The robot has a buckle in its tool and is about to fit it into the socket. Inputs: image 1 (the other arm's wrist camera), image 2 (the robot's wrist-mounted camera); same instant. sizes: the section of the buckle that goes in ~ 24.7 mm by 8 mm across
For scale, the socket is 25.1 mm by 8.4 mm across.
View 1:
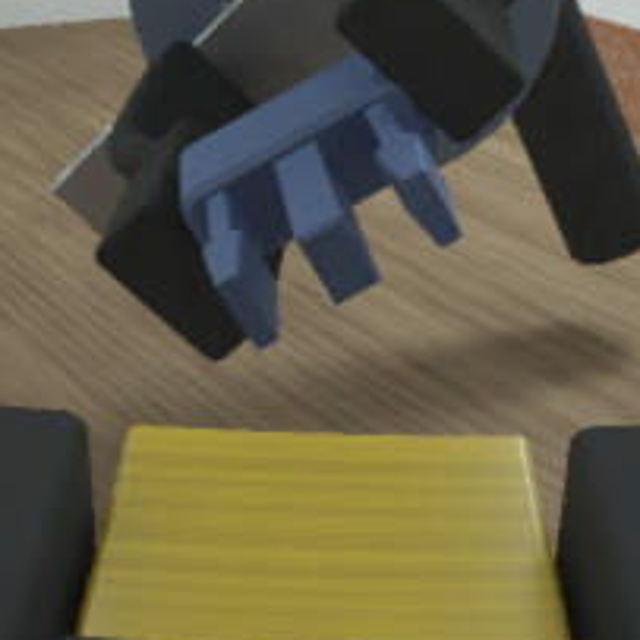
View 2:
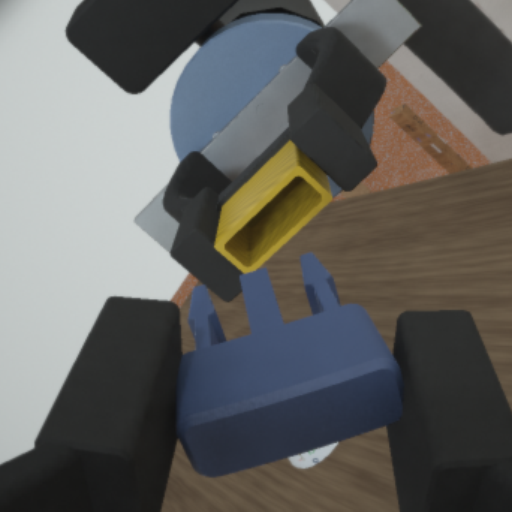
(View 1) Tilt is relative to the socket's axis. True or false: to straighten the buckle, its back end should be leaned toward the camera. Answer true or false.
true
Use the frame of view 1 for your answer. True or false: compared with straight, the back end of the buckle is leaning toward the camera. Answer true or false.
false
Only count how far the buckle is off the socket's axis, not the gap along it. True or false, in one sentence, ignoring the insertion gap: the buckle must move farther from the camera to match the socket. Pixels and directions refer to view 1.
True, it must move farther from the camera.
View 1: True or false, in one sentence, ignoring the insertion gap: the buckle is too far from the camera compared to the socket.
False, it is not too far from the camera.
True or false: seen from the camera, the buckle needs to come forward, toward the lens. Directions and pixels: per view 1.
False
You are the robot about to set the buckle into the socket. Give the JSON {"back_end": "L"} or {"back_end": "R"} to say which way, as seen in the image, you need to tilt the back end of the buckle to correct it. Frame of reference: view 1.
{"back_end": "R"}
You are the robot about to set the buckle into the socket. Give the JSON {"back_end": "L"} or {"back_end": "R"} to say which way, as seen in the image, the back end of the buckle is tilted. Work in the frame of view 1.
{"back_end": "L"}
